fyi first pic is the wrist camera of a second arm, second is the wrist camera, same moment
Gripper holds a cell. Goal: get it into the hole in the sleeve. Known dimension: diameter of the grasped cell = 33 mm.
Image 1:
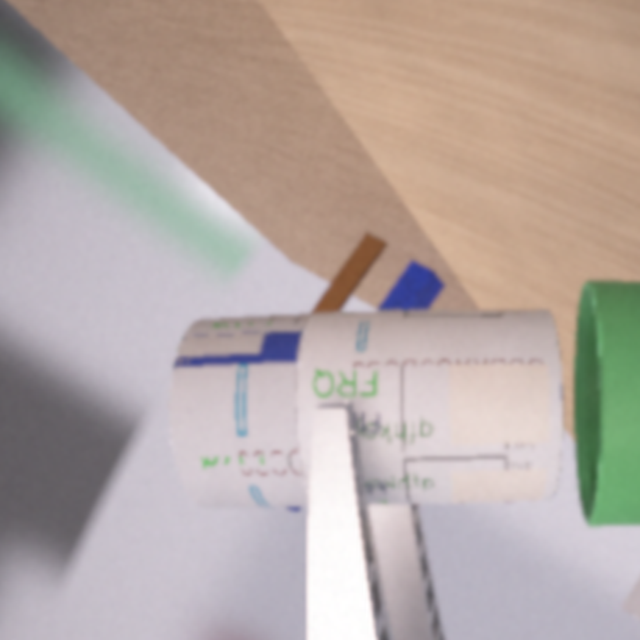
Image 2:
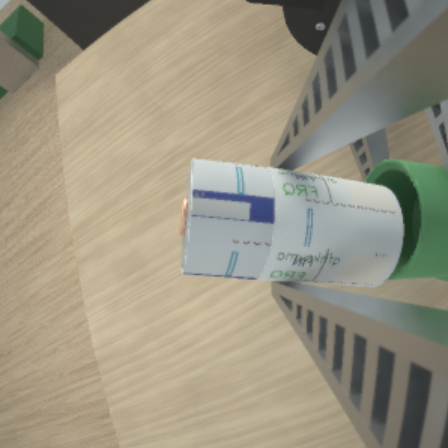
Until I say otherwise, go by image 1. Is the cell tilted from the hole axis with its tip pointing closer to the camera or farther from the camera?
farther
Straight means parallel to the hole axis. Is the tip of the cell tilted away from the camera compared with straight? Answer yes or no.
yes
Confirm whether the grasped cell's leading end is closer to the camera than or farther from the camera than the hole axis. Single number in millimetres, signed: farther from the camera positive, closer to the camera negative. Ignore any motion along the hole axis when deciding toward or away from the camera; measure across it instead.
6
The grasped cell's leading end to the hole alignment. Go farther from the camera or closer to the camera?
closer
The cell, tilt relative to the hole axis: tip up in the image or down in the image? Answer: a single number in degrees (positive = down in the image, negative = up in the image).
-0.3
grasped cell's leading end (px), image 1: (548, 404)
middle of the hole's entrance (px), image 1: (584, 403)
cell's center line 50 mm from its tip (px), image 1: (261, 411)
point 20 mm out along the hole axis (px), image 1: (462, 404)
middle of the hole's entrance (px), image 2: (385, 219)
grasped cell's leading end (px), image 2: (374, 236)
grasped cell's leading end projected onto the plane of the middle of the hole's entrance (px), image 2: (388, 236)
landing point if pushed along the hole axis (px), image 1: (580, 404)
